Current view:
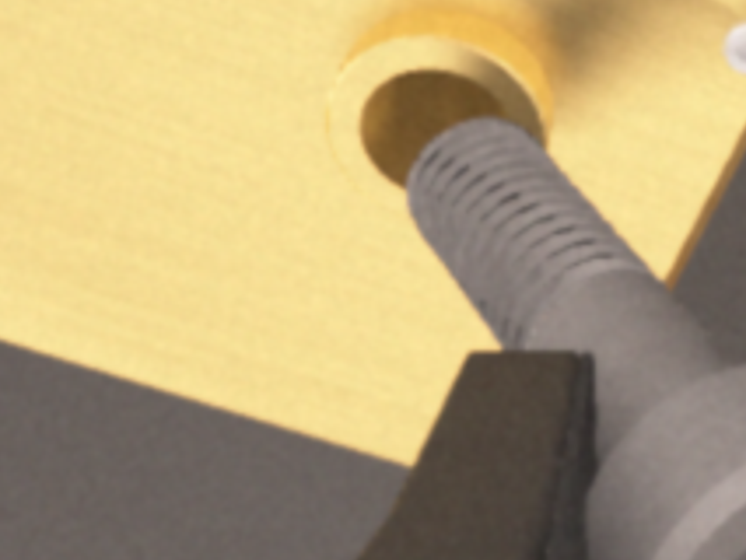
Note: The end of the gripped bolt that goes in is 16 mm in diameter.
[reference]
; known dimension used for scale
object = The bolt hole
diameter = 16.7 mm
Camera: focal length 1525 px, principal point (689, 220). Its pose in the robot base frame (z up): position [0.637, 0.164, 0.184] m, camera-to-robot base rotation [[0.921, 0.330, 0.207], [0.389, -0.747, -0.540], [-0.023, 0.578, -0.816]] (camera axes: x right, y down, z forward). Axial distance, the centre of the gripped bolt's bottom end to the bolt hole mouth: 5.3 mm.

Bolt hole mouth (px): (436, 135)
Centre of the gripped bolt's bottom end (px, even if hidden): (473, 180)
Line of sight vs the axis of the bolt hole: 34 degrees
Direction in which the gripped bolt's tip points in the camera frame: [-0.49, -0.51, 0.71]
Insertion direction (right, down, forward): [0.02, -0.58, 0.82]
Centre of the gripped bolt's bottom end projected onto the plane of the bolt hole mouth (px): (480, 153)
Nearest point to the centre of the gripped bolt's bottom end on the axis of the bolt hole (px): (428, 162)
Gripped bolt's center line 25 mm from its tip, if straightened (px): (436, 331)

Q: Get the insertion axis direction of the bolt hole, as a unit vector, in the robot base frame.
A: [0.00, 0.00, -1.00]

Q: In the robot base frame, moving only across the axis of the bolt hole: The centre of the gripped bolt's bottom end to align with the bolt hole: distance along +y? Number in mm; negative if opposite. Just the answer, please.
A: 0.2

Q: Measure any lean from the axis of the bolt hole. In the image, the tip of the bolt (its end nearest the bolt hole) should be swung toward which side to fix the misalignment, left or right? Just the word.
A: right

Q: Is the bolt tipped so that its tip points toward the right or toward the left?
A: Its tip points toward the left.

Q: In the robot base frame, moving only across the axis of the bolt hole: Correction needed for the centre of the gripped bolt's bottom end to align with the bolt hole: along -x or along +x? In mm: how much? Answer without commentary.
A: 5.0 mm -x

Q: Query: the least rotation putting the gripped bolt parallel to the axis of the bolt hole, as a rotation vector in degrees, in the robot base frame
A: [12, -28, 0]
